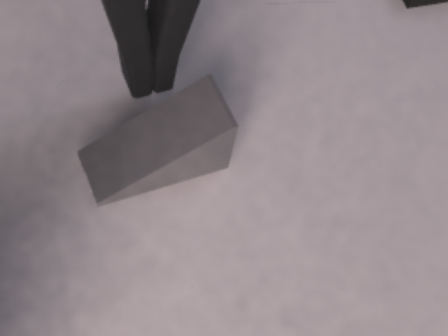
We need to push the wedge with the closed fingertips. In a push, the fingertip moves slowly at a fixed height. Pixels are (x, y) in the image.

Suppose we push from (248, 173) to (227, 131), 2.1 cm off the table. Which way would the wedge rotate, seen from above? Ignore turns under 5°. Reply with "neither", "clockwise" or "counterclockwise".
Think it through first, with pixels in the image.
In the image, it goes mostly up.
The center of mass is at (171, 142). Projected to the push's height, it's at (172, 127).
The push's line passes right of the center of mass.
Pushing up, right of the center of mass, turns it counterclockwise.
Answer: counterclockwise
